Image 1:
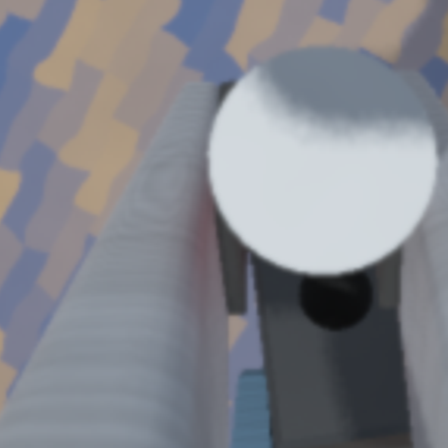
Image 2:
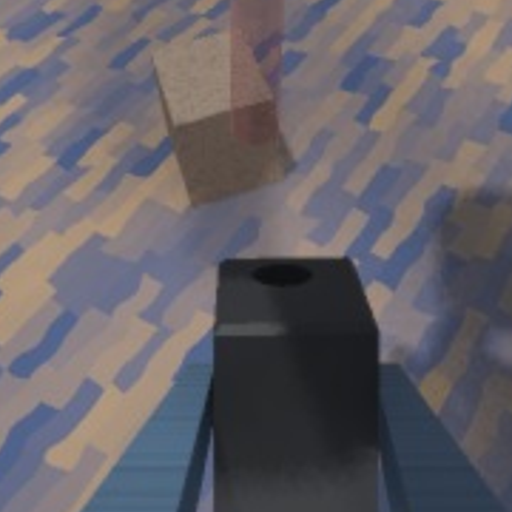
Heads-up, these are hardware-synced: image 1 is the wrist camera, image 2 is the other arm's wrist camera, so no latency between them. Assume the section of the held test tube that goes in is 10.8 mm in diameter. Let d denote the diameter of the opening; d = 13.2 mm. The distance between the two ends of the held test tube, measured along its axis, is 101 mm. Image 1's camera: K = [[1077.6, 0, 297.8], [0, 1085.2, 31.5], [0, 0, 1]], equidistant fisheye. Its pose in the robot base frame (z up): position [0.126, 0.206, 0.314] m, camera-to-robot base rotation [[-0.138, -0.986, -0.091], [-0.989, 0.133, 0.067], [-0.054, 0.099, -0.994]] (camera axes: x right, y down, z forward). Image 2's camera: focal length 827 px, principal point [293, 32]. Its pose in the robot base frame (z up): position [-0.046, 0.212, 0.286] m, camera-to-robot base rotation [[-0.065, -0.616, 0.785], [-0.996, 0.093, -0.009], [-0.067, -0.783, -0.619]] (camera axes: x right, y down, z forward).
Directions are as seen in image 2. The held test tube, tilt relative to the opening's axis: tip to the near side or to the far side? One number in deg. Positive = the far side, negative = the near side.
16
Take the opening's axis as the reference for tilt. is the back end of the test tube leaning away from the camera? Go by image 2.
no
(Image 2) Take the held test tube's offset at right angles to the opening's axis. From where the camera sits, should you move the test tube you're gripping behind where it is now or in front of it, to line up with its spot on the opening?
In front
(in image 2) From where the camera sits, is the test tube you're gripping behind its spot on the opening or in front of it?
Behind
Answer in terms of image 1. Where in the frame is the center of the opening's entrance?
[335, 294]
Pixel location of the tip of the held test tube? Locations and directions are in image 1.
[294, 225]
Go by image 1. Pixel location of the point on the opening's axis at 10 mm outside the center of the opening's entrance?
[336, 279]
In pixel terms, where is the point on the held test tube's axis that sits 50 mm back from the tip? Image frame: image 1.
[302, 207]
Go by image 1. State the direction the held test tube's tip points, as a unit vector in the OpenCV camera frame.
[-0.02, 0.21, 0.98]
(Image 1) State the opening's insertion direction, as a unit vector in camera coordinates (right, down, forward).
[0.03, 0.48, 0.88]
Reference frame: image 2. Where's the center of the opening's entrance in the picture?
[282, 274]
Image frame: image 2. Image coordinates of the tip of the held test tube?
[254, 133]
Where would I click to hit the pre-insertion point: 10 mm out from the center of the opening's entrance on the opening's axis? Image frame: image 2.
[282, 229]
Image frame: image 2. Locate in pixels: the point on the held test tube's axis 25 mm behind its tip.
[256, 26]
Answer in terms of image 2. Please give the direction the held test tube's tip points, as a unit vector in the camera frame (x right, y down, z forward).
[-0.03, 0.94, 0.35]
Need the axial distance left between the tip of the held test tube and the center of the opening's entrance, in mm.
30.2 mm
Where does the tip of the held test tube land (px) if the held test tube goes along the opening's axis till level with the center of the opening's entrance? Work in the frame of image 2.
[254, 269]
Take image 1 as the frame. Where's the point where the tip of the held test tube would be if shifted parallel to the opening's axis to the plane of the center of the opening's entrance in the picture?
[299, 279]
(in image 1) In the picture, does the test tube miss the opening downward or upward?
It misses upward in the picture.
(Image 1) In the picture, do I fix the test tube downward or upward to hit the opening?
Fix it downward in the picture.
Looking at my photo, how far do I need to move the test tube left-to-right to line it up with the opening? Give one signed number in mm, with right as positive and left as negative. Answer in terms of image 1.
+6.4 mm
